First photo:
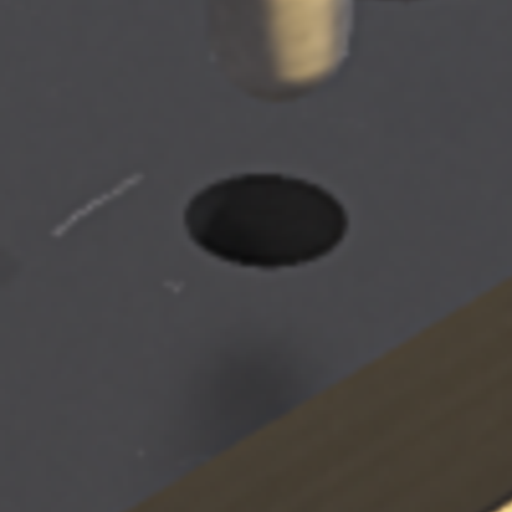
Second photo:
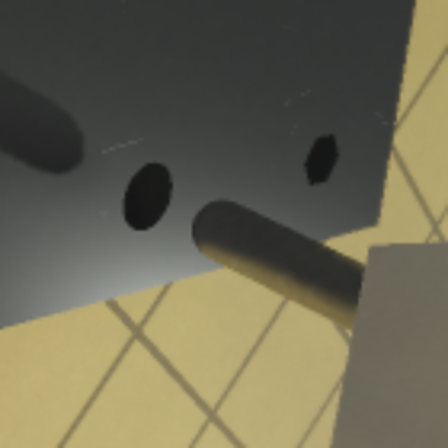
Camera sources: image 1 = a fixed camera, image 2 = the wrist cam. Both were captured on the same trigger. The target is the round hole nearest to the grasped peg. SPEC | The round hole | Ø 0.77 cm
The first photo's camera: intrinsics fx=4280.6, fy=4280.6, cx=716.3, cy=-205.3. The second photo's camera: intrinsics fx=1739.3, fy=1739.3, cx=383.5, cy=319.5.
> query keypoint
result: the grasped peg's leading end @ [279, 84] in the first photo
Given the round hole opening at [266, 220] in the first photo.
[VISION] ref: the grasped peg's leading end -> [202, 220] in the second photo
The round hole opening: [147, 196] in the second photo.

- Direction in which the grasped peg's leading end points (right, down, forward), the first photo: [-0.05, 0.82, 0.57]
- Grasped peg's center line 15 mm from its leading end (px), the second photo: [303, 270]
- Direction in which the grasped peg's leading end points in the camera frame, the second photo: [-0.74, -0.37, 0.57]
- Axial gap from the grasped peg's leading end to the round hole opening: 7.7 mm
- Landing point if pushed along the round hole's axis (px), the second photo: [148, 199]
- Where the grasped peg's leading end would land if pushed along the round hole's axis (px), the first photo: [271, 222]
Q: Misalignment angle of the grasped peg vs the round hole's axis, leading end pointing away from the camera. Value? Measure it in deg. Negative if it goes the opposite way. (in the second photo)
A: 5
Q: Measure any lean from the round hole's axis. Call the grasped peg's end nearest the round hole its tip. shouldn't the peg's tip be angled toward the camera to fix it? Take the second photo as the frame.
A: yes
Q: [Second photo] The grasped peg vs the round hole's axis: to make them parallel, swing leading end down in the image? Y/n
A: Yes
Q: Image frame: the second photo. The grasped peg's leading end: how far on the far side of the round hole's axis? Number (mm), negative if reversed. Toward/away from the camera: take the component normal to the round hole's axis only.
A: 0.2
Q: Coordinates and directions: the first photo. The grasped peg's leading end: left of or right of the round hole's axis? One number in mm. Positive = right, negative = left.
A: 0.2
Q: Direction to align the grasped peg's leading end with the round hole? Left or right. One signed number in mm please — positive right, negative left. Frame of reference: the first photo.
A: -0.2
